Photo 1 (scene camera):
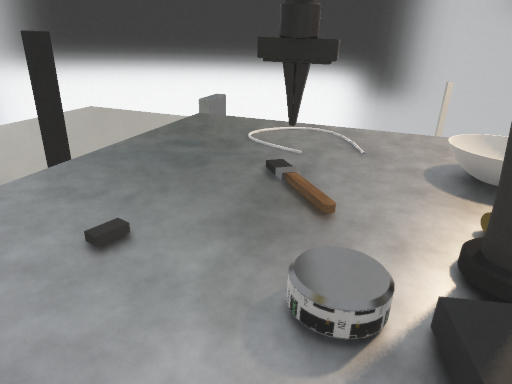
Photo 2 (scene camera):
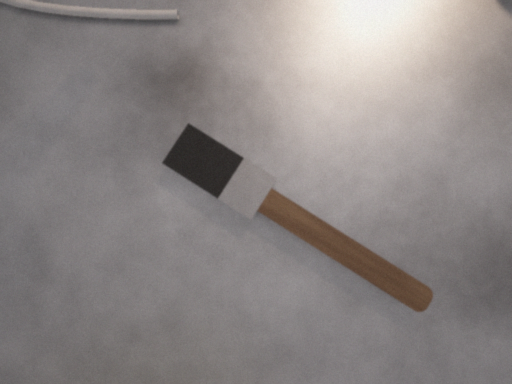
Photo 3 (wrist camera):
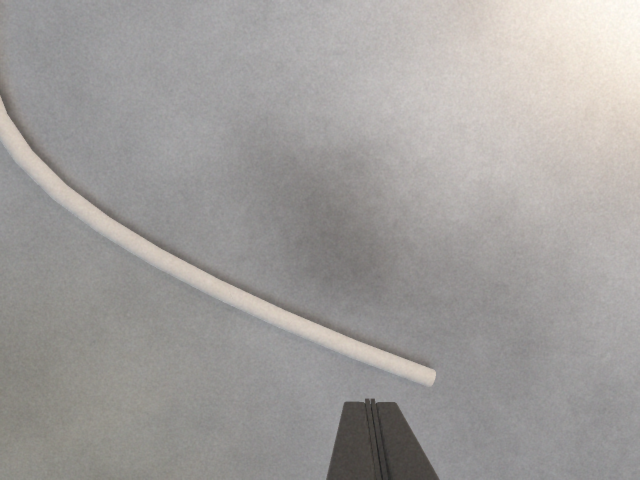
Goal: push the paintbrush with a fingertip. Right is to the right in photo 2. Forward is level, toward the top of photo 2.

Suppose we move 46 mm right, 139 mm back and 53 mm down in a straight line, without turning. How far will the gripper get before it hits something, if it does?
About 118 mm
